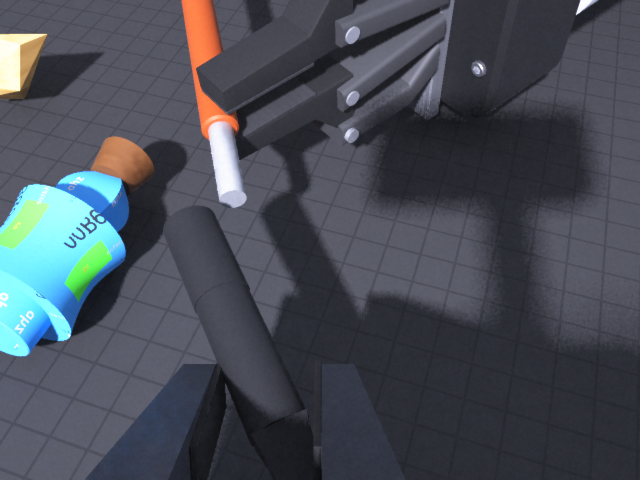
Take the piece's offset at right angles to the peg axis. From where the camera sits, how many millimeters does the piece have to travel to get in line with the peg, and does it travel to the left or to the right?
10.3 mm, to the right
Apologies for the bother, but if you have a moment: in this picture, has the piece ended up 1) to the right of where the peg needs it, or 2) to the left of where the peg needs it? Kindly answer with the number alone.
2
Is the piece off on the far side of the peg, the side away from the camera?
No
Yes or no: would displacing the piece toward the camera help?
No
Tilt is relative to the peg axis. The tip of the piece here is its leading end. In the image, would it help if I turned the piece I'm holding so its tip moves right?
Yes
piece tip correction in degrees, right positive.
13
